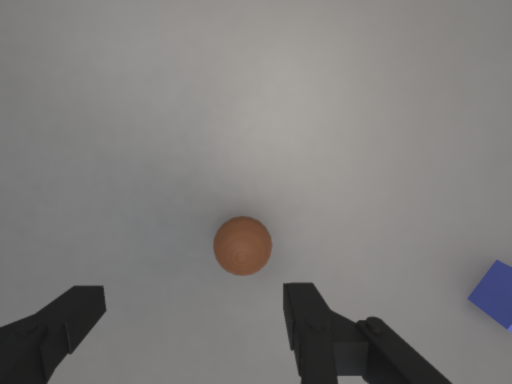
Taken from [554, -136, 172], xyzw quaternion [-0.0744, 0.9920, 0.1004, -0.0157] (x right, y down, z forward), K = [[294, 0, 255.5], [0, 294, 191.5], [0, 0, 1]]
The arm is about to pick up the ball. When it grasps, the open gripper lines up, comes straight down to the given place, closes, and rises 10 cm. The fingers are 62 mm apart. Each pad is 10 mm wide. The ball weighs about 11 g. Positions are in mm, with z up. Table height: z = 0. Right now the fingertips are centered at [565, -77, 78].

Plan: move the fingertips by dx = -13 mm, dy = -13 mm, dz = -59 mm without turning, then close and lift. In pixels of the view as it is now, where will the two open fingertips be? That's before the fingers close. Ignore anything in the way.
[183, 219] and [298, 217]

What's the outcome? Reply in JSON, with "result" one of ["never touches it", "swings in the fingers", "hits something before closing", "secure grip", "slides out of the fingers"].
{"result": "slides out of the fingers"}

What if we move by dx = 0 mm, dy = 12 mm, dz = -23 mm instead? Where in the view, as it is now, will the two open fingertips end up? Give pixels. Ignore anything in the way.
[128, 293] and [271, 291]

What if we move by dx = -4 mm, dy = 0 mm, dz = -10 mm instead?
[128, 284] and [290, 282]
